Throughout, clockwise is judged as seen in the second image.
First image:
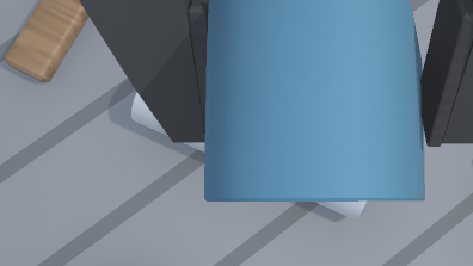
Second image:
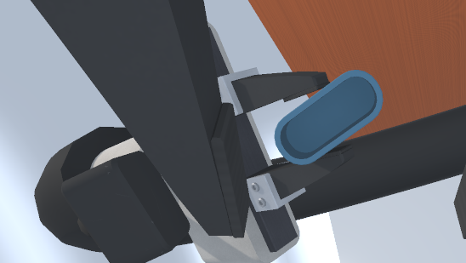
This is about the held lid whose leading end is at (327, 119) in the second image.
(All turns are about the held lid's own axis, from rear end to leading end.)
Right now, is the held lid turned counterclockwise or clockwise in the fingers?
counterclockwise

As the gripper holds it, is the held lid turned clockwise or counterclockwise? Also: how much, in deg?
counterclockwise, 15.3°
